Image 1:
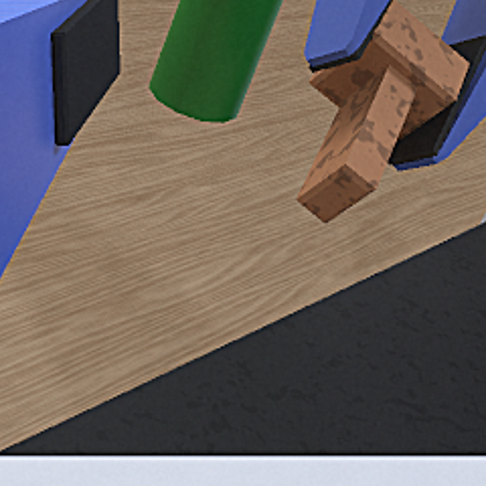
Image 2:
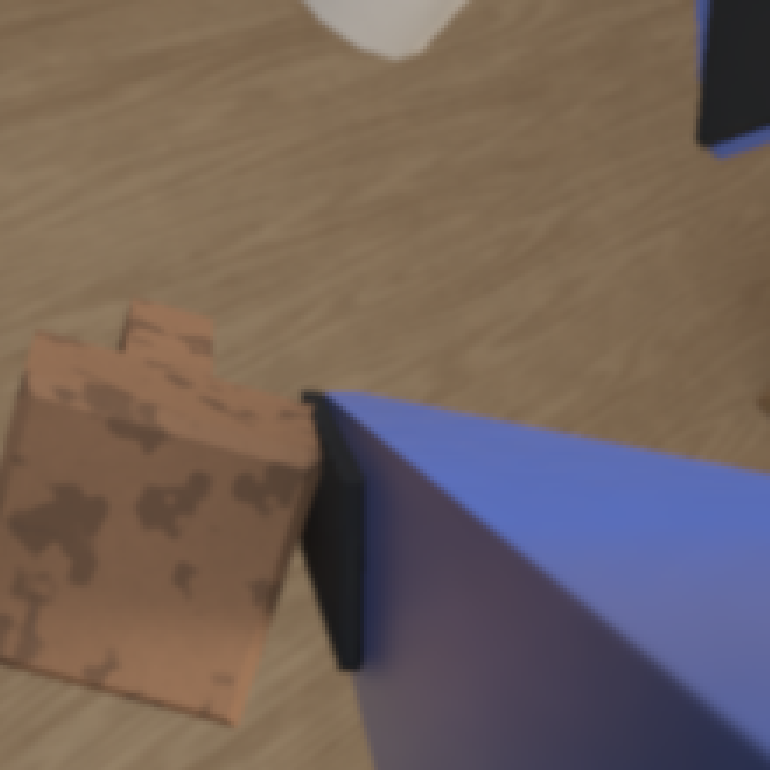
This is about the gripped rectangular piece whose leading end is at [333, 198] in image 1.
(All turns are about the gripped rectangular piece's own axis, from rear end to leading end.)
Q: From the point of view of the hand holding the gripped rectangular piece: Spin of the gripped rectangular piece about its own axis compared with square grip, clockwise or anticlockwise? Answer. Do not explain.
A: Clockwise

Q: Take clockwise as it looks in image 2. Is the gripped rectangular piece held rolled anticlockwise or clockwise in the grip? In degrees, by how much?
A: 16 deg clockwise

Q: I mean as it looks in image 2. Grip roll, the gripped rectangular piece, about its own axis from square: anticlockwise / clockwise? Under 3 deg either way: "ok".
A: Clockwise

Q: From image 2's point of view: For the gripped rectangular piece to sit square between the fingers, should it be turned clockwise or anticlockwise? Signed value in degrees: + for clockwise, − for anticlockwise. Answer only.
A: -16
